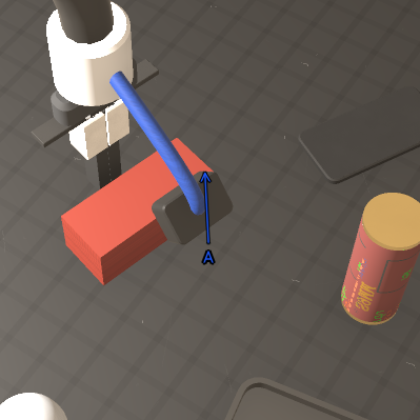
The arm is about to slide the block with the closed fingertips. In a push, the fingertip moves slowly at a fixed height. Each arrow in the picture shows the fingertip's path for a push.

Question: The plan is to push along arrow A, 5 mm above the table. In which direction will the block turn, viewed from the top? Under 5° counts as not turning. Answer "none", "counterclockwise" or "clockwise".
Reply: counterclockwise
